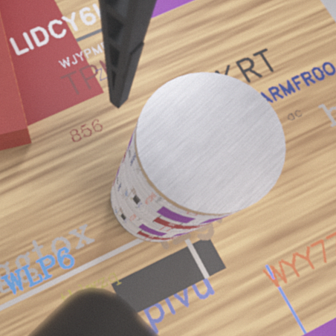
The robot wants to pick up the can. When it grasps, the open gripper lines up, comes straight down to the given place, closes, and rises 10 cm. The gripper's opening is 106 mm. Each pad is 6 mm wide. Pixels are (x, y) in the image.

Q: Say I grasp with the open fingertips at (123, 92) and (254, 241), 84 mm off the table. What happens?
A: It's held firmly, and lifts cleanly.
